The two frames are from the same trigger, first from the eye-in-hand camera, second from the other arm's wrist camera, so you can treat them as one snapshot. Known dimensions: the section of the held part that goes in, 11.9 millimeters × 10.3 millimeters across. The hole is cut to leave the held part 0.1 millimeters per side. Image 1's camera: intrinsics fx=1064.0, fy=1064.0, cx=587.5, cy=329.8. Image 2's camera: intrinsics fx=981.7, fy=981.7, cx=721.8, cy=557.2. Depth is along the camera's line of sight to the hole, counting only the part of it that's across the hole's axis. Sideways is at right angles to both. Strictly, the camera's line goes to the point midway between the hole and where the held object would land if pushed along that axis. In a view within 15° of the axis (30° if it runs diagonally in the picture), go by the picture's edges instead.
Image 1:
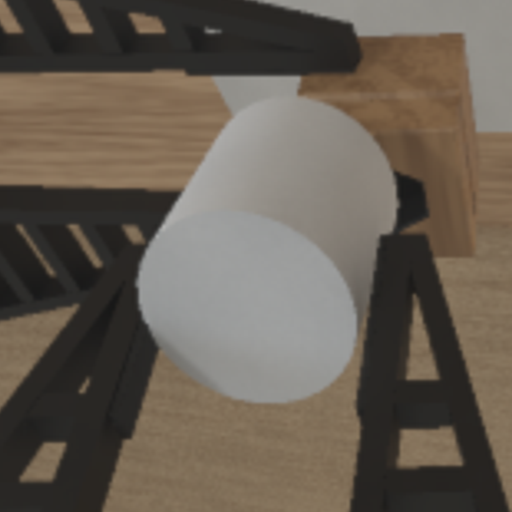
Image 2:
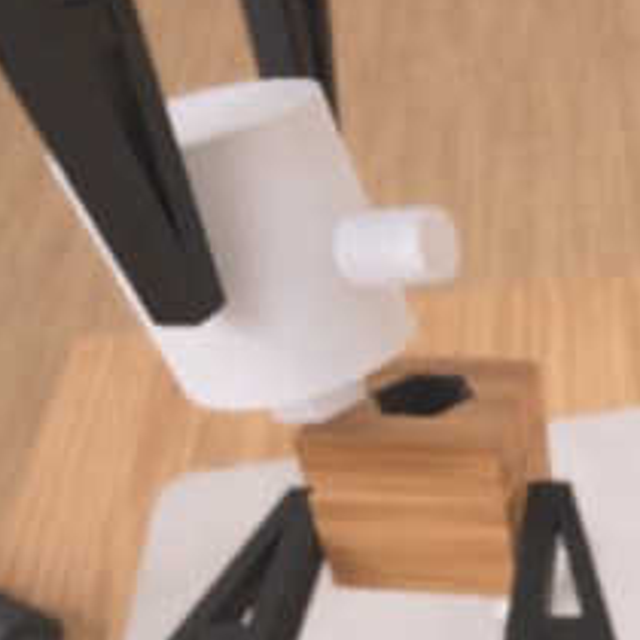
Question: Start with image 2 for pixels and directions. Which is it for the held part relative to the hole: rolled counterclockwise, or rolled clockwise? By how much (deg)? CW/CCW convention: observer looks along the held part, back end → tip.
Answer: clockwise, 10 degrees
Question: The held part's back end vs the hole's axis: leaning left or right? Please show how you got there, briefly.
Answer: Tip at (323,398)
30 mm back along its center line: (192,131)
If it were straight, that would be at (251,122)
The difference has a component of 61.2 px left
At about 11.16 px/mm, that's 61.2 / 11.16 = 5.5 mm
Its back end leans asin(5.5 / 30) = 11° that way, so its tip points right
So: left
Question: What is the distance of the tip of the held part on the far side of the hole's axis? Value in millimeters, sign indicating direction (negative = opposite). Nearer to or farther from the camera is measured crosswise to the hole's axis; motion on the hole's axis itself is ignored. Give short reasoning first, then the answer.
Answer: Image 2: tip at (323,398), hole at (423,394)
Image 1: tip at (315,168), hole at (386,200)
Let g be the gap along the axis, d the offset away from image 2's camera, and s the offset to the right in image 2
s ≈ -11.2 mm
In image 2 it looks 1.1 mm out along the axis: 0.9 g + 0.44 d + 0.02 s = 1.1
In image 1 it looks -2.8 mm out along the axis: 0.68 g - 0.48 d + 0.56 s = -2.8
Solving: g = 3.0 mm, d = -3.0 mm
So: -3.0
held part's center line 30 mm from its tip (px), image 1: (251,306)
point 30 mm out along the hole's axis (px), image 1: (363,366)
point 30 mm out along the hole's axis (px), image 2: (373,137)
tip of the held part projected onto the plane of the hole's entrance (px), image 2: (329,421)
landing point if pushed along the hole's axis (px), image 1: (318,153)
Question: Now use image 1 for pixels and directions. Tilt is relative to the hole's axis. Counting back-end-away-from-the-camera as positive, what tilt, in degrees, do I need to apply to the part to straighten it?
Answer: 8 degrees
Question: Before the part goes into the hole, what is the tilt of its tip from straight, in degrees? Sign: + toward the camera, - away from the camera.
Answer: -8°
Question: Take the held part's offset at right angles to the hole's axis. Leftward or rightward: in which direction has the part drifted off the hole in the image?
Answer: Leftward
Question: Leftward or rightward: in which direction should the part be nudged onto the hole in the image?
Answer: Rightward
